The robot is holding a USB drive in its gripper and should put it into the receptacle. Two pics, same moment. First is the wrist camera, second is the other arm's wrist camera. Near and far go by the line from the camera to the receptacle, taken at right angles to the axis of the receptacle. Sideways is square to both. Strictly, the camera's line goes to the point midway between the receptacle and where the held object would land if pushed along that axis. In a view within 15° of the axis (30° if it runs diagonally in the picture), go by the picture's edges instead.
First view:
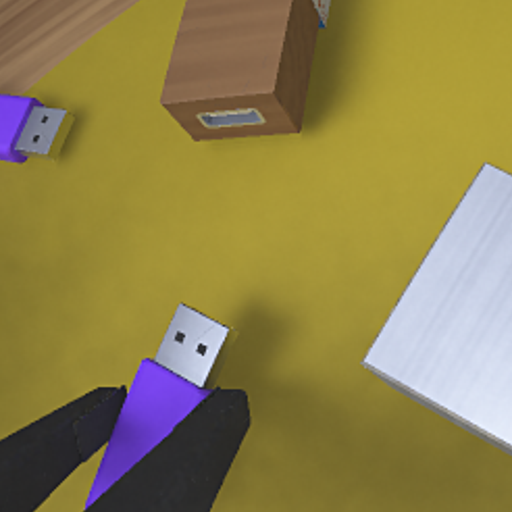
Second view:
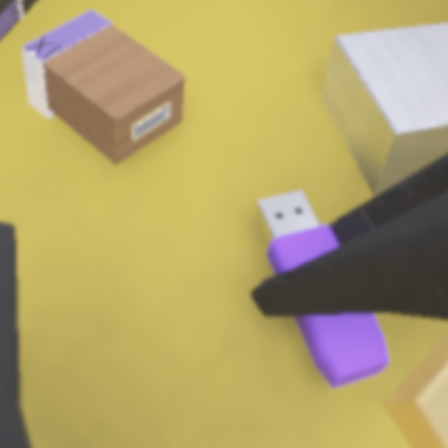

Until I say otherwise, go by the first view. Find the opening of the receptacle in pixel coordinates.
[230, 118]
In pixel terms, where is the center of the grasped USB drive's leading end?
[209, 316]
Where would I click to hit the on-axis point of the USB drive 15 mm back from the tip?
[175, 390]
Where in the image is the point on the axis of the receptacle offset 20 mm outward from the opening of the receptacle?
[215, 208]
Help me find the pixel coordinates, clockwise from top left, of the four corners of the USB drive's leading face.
[179, 301], [190, 305], [239, 331], [229, 328]
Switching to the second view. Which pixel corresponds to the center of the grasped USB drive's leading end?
[278, 200]
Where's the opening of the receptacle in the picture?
[151, 121]
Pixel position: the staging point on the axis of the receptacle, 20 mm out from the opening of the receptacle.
[204, 162]
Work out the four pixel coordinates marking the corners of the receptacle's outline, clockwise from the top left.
[134, 125], [168, 104], [167, 116], [134, 138]
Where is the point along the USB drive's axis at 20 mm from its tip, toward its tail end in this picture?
[310, 267]
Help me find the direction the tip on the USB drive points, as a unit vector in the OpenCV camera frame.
[-0.29, -0.80, 0.53]
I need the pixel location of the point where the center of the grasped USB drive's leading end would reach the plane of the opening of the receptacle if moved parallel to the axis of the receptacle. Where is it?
[159, 109]
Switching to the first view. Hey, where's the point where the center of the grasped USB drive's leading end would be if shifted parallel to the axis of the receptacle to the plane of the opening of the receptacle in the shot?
[239, 111]
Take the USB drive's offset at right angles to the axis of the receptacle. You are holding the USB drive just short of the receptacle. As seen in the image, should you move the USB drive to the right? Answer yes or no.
No
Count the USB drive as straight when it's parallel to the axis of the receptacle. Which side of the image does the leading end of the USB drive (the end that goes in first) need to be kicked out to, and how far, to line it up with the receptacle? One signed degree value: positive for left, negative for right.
20°
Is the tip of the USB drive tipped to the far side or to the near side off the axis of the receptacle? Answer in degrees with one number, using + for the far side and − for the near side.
-16
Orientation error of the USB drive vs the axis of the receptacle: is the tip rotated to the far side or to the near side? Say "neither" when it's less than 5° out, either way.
Near side
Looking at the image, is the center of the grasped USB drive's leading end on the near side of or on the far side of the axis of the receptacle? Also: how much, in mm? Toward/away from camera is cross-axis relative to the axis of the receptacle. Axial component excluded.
Near side, 3.6 mm
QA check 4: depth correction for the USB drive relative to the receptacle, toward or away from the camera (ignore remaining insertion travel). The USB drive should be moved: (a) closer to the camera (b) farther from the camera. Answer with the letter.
b
